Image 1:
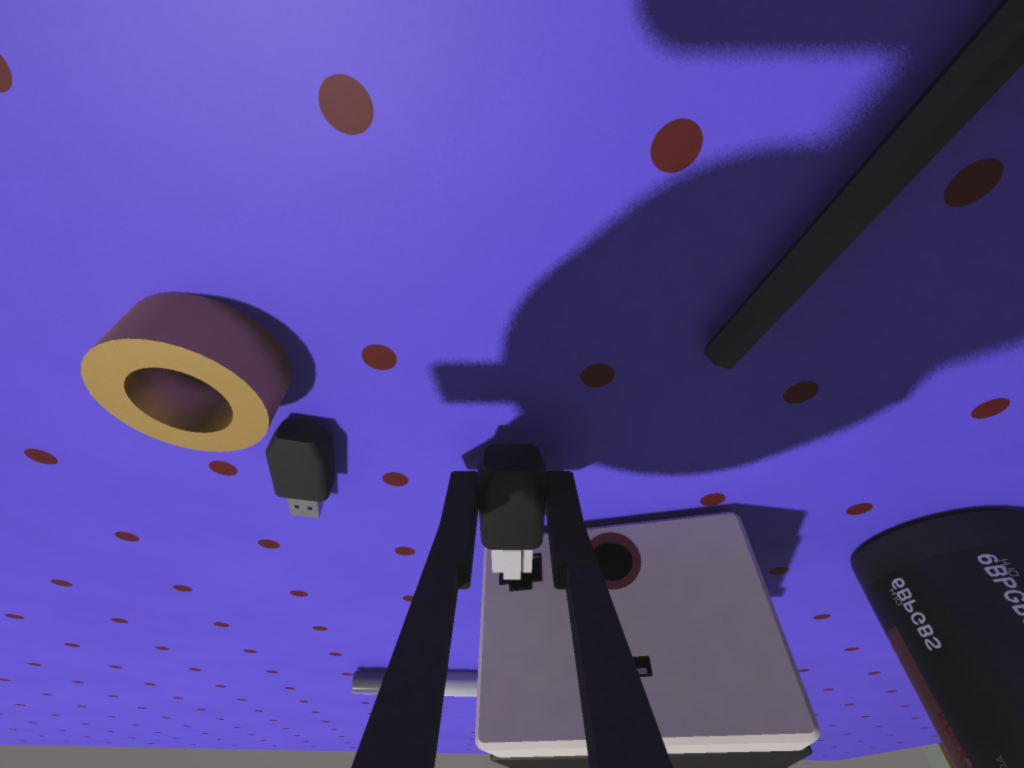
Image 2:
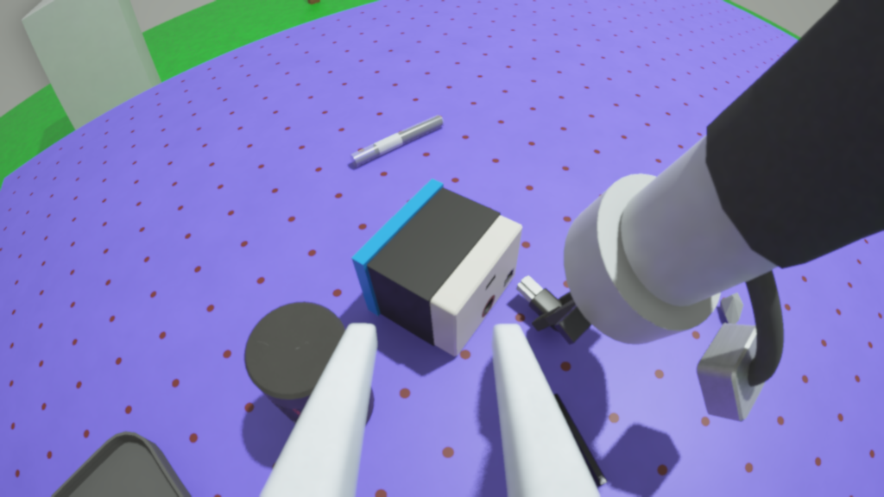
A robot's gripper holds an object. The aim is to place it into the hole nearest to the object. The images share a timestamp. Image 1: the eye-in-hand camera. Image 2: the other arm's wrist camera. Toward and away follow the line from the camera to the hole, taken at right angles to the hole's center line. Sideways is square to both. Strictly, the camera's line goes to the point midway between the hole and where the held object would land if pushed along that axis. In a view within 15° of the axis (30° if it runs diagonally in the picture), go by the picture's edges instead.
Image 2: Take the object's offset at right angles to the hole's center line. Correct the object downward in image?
Yes
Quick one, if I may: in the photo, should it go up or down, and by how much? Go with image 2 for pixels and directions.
Down, 1.4 mm
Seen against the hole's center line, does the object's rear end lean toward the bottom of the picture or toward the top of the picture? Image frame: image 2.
down
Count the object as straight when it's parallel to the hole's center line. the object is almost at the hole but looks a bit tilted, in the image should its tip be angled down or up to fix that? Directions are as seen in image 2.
its tip should be angled down.
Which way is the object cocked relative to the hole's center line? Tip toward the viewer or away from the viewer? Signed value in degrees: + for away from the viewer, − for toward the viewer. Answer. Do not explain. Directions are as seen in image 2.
1
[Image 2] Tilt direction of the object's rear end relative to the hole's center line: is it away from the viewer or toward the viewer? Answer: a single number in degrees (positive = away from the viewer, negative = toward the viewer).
-1
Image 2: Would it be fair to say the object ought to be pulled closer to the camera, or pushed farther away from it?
pushed
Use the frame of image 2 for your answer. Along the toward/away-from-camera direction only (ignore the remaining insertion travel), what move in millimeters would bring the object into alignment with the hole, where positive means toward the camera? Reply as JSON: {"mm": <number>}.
{"mm": -1.8}
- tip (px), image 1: (512, 562)
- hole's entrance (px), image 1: (520, 568)
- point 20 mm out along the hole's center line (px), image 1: (504, 541)
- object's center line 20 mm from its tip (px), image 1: (512, 522)
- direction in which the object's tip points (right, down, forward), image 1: [0.00, 0.79, 0.61]
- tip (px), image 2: (521, 282)
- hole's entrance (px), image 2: (508, 277)
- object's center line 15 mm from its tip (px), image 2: (536, 296)
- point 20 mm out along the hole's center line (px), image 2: (533, 289)
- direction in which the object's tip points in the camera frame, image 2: [-0.66, -0.65, 0.38]
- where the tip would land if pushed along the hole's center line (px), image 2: (509, 275)
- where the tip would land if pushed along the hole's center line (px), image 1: (520, 576)
